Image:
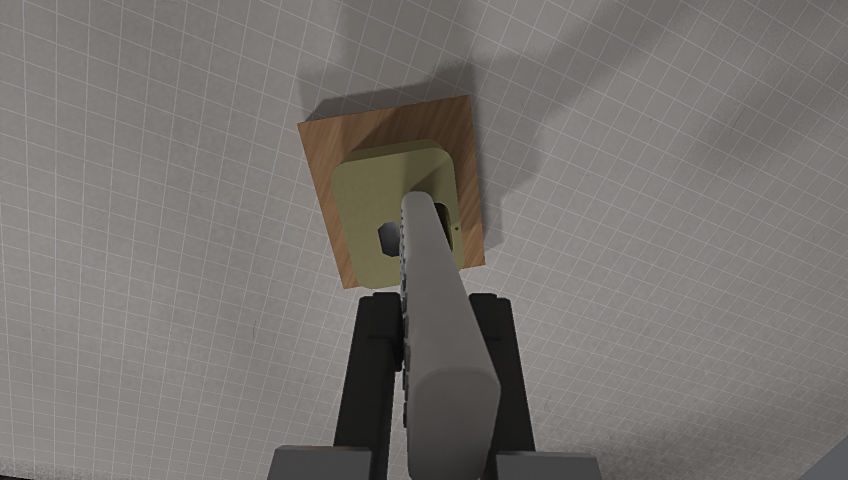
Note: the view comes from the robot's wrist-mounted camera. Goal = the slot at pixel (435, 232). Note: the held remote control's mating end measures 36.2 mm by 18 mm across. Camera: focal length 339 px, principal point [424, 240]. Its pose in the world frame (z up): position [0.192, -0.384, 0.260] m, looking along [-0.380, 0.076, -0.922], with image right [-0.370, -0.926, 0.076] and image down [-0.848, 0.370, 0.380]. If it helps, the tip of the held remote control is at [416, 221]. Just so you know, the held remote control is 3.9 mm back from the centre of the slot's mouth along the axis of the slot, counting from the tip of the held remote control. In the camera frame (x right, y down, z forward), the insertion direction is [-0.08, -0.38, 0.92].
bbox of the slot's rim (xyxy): [417, 202, 453, 260]
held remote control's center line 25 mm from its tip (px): [418, 237]
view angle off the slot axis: 22.0°
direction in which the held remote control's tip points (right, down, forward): [-0.08, -0.38, 0.92]
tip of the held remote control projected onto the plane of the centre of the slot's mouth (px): [415, 219]
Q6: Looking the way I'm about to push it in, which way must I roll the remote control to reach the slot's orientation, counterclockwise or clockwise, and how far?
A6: Counterclockwise, 12.2°.
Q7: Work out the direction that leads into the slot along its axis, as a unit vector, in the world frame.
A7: [0.00, 0.00, -1.00]
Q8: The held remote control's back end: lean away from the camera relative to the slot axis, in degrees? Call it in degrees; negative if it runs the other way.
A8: 0.0
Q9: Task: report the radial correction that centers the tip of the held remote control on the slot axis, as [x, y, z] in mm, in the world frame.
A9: [-12.7, -8.0, 0.0]
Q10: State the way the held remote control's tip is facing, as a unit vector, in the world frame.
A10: [0.00, 0.00, -1.00]
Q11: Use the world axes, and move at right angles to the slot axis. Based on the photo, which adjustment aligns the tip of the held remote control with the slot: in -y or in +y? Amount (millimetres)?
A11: -y, 8 mm
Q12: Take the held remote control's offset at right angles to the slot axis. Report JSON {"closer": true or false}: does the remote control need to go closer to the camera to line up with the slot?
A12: {"closer": false}
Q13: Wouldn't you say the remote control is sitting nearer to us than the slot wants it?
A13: Yes
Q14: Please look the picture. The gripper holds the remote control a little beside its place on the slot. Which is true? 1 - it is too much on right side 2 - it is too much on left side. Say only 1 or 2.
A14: 2
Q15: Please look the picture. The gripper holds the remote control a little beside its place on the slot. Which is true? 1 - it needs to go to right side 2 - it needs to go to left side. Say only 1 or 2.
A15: 1
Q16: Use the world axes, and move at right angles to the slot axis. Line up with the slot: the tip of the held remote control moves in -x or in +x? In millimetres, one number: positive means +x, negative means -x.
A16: -13
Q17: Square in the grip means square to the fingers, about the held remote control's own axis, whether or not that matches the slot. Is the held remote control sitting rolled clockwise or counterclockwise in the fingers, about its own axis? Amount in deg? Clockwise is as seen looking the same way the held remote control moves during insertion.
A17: clockwise, 3.9°
